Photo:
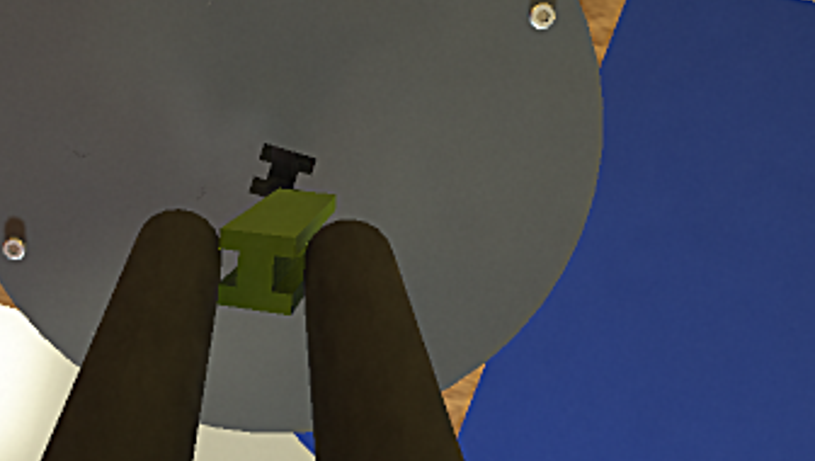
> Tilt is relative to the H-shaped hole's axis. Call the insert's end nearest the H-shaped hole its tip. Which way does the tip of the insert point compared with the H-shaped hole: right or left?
Right

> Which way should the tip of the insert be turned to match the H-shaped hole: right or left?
Left

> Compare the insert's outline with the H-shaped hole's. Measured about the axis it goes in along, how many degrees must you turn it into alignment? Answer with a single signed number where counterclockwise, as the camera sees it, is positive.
-14.4 degrees

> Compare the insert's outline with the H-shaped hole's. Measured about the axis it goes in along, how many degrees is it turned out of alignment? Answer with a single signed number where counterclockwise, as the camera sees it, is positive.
+14.4 degrees

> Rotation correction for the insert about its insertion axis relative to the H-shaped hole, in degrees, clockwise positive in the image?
+14.4

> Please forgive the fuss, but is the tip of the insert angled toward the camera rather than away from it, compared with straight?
No

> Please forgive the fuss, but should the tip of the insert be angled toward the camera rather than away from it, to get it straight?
Yes

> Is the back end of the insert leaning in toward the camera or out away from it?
toward

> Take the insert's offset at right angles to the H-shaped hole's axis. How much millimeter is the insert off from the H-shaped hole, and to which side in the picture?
4 mm to the right

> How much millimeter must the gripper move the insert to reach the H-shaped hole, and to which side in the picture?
4 mm to the left
